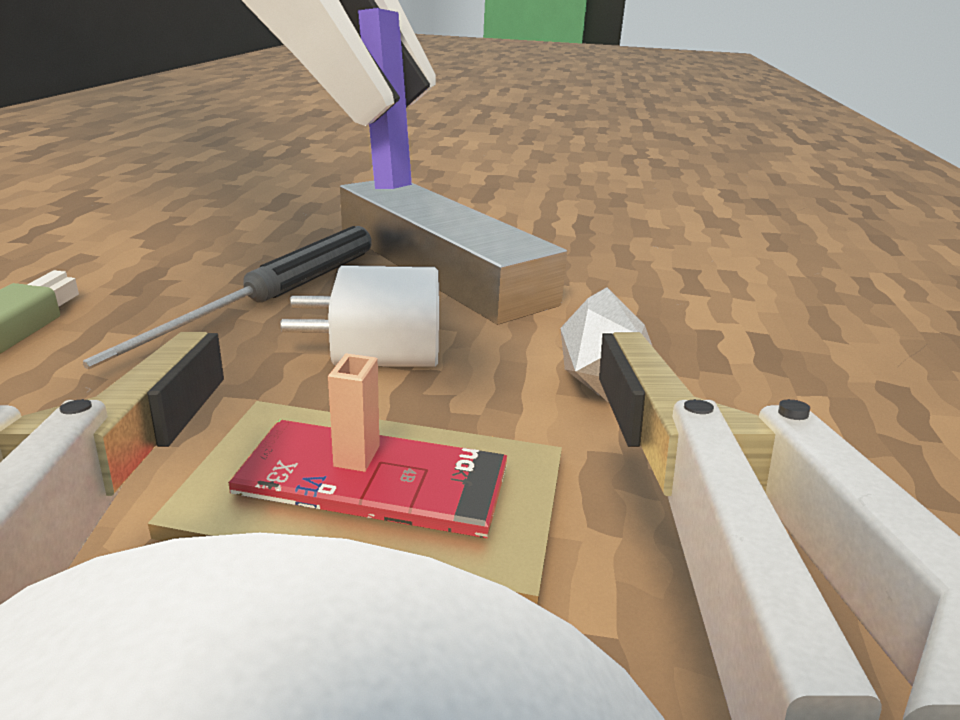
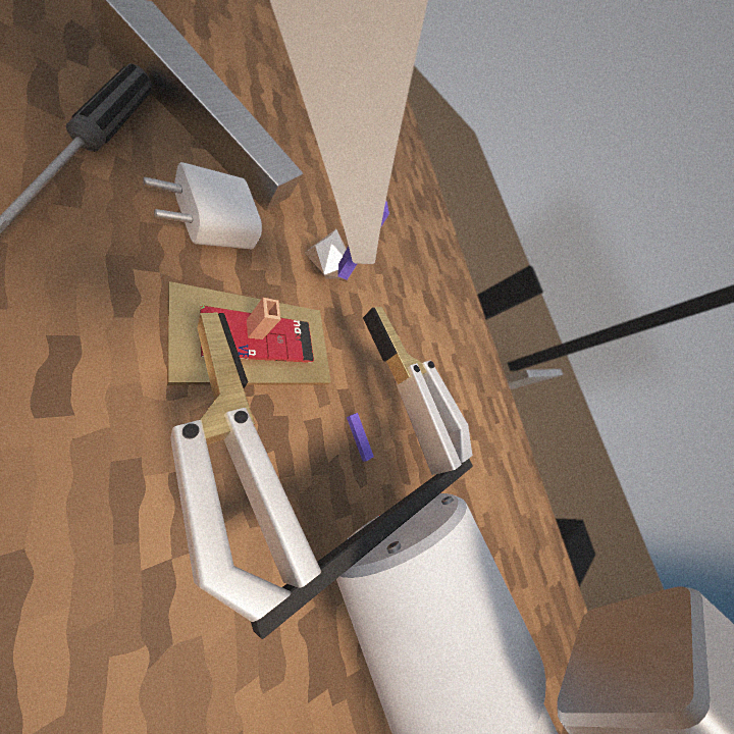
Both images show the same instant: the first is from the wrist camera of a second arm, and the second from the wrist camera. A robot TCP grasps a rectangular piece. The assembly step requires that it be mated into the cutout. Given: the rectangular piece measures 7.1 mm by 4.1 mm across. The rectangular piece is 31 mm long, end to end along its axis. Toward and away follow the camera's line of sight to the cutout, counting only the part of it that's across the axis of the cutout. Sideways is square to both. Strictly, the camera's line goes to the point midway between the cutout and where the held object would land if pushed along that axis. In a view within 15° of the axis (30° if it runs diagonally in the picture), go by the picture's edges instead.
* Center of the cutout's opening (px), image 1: (353, 365)
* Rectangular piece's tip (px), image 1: (393, 186)
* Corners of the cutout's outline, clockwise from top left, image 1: (349, 356), (369, 359), (357, 375), (336, 372)
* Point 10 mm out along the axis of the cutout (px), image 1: (351, 327)
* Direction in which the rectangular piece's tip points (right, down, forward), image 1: [0.05, 0.95, 0.32]
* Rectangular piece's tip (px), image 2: (342, 272)
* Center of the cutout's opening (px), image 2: (272, 308)
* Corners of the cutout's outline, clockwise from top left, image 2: (266, 300), (276, 302), (277, 316), (267, 314)
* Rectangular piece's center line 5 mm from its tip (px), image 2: (347, 263)
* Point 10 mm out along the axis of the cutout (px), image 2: (280, 298)
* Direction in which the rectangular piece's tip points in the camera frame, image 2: [-0.49, 0.46, 0.74]
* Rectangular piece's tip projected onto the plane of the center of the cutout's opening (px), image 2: (294, 319)
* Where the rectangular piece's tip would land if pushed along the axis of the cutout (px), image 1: (395, 382)
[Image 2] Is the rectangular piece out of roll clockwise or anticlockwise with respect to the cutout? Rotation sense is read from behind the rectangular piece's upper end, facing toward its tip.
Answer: Clockwise
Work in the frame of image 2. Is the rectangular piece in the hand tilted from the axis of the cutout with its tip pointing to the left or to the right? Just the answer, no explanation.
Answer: Right
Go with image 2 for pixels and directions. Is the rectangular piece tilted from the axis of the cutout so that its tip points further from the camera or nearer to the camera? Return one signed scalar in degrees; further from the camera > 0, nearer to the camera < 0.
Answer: -1.9
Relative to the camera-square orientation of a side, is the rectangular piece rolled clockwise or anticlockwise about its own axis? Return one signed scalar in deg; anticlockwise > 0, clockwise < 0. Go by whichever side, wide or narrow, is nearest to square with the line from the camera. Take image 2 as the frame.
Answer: +21.6
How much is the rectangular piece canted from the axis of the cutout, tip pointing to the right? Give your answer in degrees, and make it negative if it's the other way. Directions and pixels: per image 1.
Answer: +4.0
